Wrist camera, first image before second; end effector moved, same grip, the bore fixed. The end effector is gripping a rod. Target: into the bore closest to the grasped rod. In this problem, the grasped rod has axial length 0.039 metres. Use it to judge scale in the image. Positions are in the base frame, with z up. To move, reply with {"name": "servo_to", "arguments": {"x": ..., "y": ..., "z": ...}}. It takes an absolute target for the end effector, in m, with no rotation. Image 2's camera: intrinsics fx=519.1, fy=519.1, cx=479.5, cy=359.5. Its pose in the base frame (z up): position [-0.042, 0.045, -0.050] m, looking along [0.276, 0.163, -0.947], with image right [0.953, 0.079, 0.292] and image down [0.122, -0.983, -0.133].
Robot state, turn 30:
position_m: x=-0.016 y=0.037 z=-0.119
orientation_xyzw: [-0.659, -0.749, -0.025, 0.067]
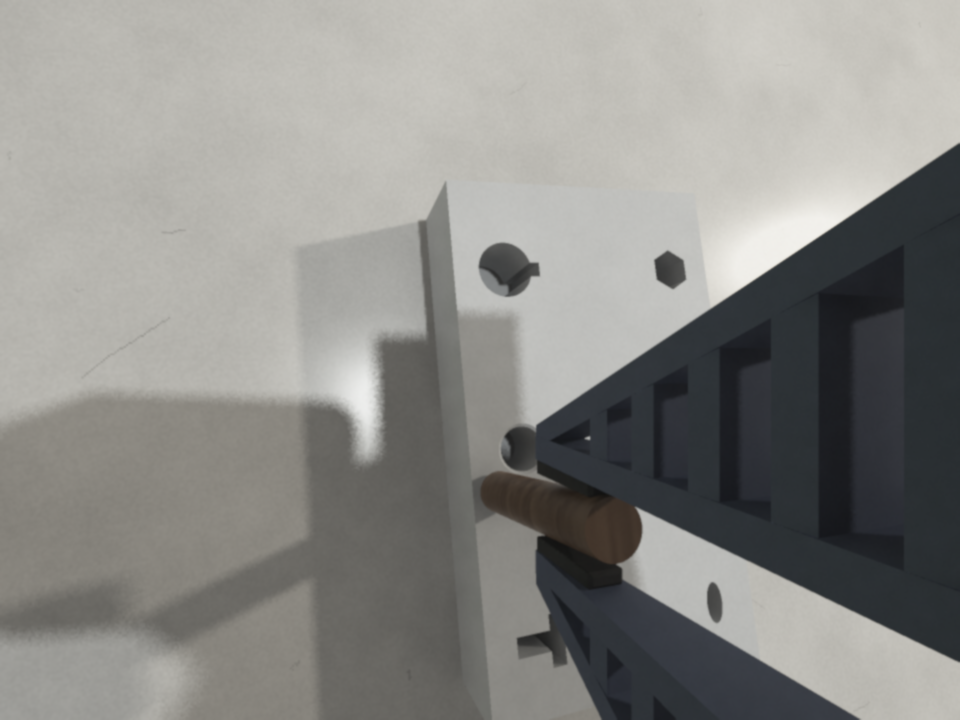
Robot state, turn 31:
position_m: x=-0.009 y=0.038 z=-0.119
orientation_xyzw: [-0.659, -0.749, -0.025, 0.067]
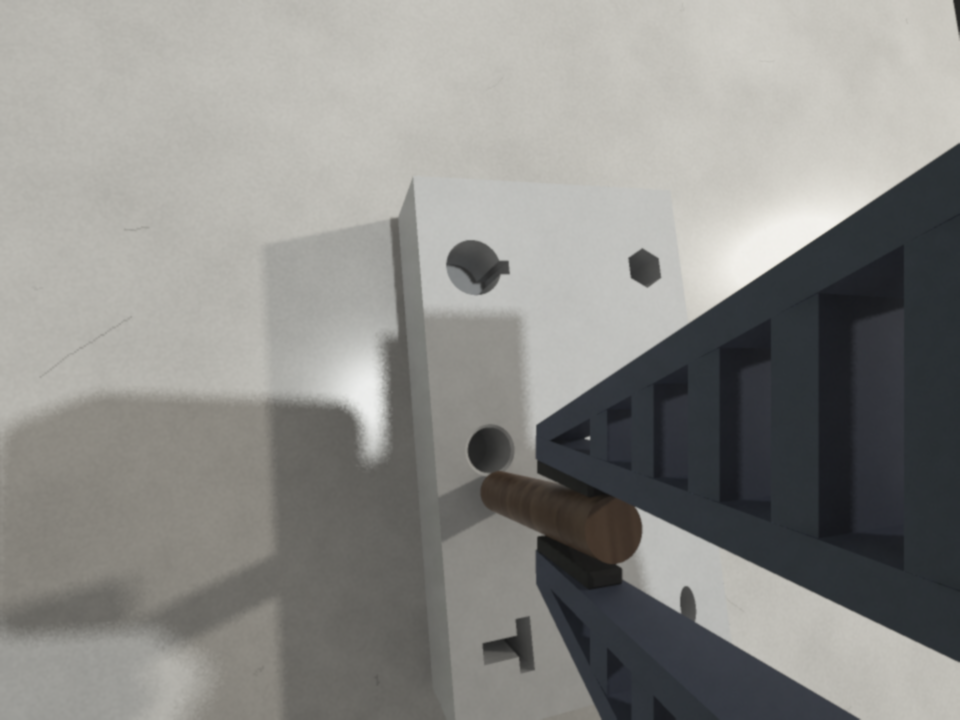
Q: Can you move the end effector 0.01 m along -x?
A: {"name": "servo_to", "arguments": {"x": -0.019, "y": 0.038, "z": -0.119}}
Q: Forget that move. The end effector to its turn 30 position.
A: {"name": "servo_to", "arguments": {"x": -0.016, "y": 0.037, "z": -0.119}}
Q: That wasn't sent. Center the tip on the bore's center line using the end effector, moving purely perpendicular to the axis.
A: {"name": "servo_to", "arguments": {"x": -0.011, "y": 0.045, "z": -0.119}}
